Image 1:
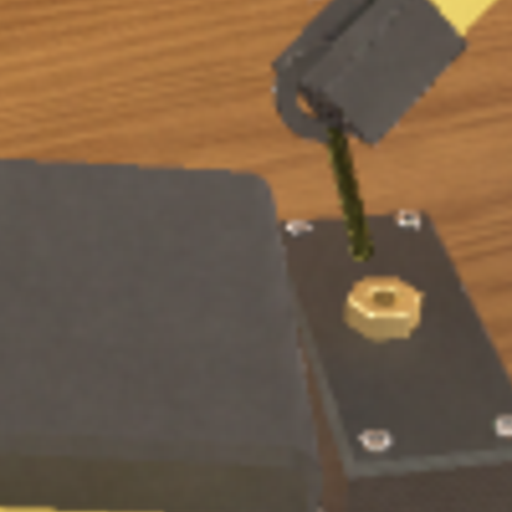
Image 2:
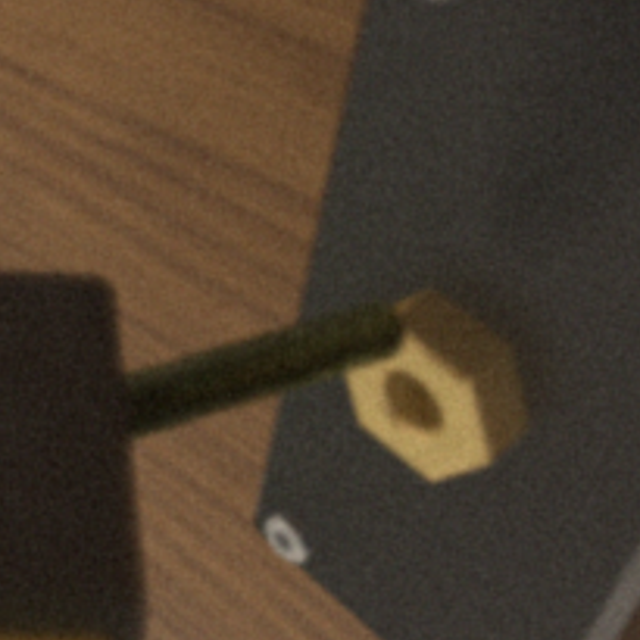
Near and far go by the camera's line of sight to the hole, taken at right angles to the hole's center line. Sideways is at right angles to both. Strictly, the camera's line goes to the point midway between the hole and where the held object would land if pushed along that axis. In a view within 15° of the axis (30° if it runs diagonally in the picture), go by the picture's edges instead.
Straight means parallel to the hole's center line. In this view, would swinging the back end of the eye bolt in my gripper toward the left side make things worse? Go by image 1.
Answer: Yes
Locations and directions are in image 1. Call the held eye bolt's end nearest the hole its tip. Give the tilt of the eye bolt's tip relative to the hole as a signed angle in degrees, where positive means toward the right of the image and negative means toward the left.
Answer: +15.5°
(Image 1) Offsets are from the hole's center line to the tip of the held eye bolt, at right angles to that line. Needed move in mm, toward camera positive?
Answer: 7.8 mm
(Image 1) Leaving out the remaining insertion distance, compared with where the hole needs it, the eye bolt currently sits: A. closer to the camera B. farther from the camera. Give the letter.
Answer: B
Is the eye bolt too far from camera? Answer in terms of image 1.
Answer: Yes
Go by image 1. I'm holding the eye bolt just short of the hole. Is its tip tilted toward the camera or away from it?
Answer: Toward the camera.
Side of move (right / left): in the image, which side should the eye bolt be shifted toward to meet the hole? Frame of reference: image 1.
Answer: Right
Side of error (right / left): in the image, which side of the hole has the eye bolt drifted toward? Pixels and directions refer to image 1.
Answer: Left
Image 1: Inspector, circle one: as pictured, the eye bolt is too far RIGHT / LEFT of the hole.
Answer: Left
